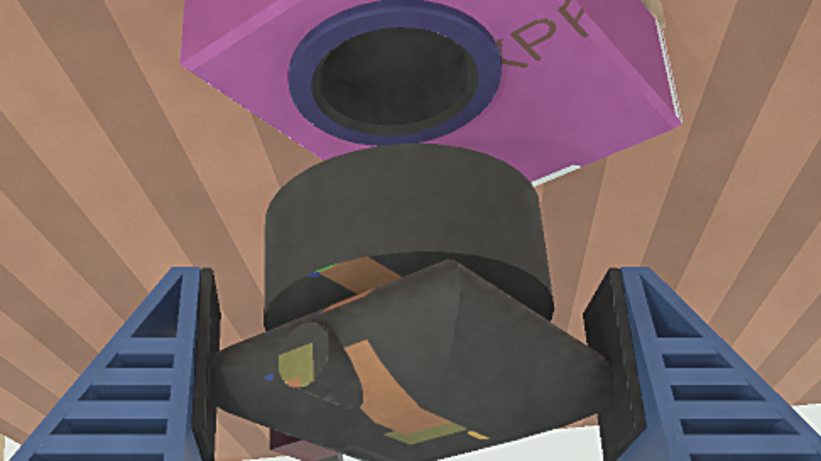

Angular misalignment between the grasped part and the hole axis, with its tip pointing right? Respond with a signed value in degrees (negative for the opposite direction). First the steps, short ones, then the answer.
Tip at [397, 176]
30 mm back along its center line: [411, 385]
If it were straight, that would be at [408, 385]
The difference has a component of 3.2 px right
At about 8.38 px/mm, that's 3.2 / 8.38 = 0.4 mm
Its rear end leans asin(0.4 / 30) = 1° that way, so its tip points left
=> -1

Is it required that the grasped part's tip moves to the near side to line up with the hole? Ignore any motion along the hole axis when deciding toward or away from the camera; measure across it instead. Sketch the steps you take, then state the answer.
Tip at [397, 176], hole at [394, 85]
Gap along the axis ≈ 10.3 mm
Pushed straight in, it lands at [394, 114]
Its miss has a component of 29.3 px to the far side
Scale that way ≈ 4.64 px/mm
Offset = 29.3 / 4.64 = 6.3 mm
=> yes
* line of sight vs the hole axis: 51°
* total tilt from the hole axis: 1°
